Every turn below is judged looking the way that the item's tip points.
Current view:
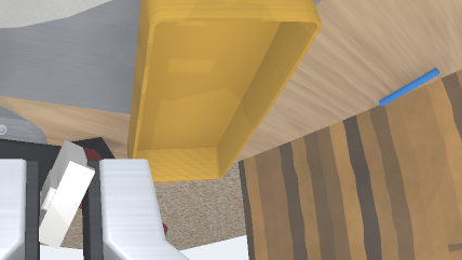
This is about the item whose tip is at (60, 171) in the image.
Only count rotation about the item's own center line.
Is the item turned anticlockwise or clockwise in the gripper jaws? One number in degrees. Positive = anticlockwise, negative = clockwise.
-23
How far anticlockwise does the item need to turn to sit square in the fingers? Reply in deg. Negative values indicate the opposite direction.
23
